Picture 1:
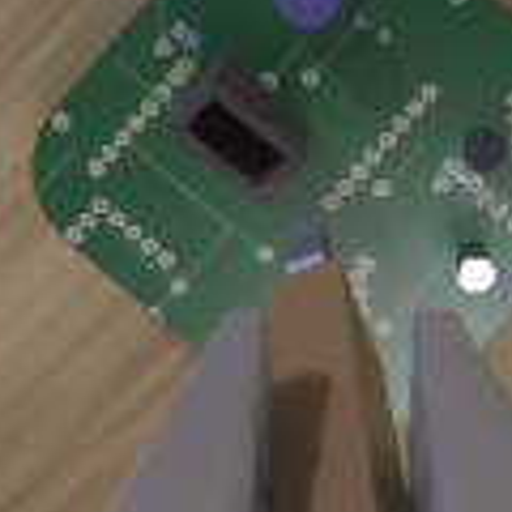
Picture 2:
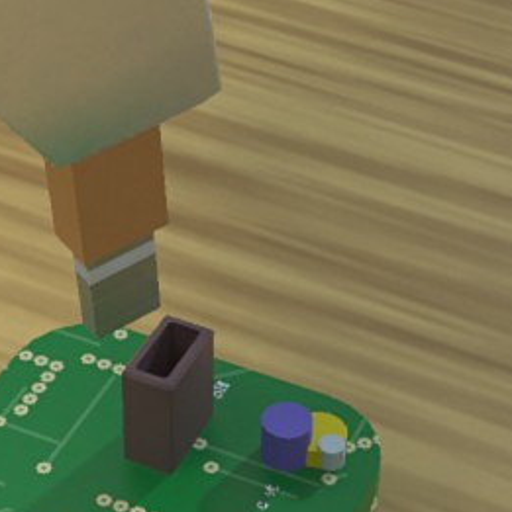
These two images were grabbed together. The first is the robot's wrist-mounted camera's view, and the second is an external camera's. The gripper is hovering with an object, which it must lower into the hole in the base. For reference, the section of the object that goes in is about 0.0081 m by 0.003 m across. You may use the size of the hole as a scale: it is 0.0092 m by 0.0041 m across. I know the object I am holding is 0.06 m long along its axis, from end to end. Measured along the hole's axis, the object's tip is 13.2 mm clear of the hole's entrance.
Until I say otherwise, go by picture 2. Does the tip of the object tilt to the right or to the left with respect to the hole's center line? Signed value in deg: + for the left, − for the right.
-3

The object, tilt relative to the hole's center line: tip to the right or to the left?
right

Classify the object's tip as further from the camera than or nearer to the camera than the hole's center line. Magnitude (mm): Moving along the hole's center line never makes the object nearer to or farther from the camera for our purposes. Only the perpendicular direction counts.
nearer, 9.0 mm

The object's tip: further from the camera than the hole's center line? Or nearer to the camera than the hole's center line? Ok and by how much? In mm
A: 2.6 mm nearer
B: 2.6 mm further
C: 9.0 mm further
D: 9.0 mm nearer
D

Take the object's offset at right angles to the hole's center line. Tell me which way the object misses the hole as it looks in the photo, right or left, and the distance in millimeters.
Left, 5.1 millimeters

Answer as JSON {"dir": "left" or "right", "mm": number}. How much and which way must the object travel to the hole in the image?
{"dir": "right", "mm": 5.1}

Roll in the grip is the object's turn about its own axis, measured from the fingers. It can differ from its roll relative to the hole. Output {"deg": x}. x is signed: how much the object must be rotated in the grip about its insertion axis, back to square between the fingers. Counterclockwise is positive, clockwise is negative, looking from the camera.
{"deg": -20}

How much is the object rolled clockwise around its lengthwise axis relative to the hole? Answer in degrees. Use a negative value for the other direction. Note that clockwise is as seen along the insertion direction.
30

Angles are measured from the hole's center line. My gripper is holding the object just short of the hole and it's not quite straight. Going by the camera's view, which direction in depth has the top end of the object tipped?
Toward the camera

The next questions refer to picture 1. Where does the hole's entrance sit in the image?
(236, 144)

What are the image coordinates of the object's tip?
(317, 260)

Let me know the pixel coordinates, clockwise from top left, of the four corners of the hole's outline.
(212, 96), (289, 159), (260, 191), (183, 128)

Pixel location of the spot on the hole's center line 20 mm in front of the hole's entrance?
(216, 204)

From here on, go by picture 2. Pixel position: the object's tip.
(122, 316)

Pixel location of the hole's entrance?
(168, 349)

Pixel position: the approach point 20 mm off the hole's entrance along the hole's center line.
(167, 213)

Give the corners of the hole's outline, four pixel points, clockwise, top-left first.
(170, 320), (202, 331), (166, 379), (133, 368)

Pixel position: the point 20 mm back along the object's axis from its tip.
(105, 178)

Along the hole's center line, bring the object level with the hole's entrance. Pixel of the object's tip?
(124, 404)

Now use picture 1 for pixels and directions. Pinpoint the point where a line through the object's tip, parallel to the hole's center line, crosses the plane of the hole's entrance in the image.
(321, 215)

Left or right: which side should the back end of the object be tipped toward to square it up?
Left

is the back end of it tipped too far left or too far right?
right
